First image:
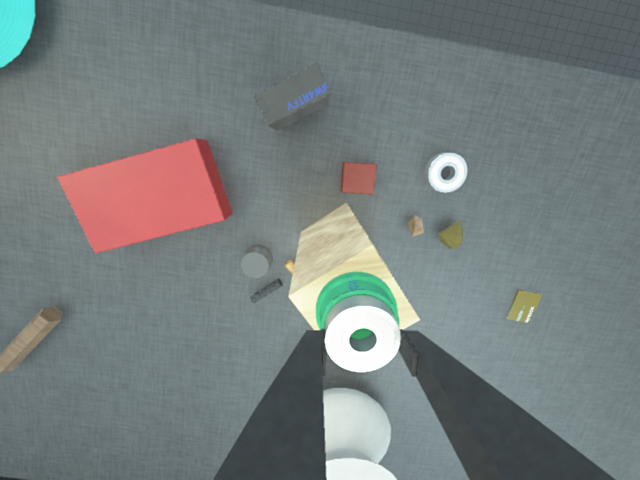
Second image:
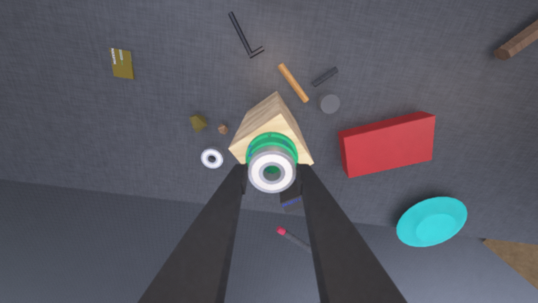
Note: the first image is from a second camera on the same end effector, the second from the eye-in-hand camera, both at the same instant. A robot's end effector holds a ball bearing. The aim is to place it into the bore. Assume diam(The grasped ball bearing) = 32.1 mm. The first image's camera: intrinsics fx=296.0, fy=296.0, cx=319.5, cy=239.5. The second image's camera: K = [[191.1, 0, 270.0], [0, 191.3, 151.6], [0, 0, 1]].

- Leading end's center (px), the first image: (359, 327)
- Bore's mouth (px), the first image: (359, 326)
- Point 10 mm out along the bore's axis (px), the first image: (363, 340)
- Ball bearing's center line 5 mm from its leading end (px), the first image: (361, 333)
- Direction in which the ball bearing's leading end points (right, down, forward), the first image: [-0.01, -0.28, 0.96]
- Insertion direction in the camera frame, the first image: [-0.01, -0.28, 0.96]
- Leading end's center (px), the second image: (271, 166)
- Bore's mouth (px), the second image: (271, 166)
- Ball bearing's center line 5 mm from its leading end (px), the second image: (271, 169)
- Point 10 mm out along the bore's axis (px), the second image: (271, 173)
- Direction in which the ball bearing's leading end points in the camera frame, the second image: [0.00, -0.42, 0.91]
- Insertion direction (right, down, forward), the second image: [0.01, -0.42, 0.91]
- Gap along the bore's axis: 0.2 mm
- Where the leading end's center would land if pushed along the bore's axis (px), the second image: (271, 166)
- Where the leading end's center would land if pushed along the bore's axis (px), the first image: (359, 326)
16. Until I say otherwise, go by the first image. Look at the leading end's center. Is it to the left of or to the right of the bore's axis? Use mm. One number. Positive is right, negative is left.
-0.1
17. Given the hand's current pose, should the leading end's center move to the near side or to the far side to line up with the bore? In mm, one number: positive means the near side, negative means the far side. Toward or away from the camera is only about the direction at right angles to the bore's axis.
0.1
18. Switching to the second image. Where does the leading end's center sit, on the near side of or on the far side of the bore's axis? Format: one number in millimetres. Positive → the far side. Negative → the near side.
-0.2
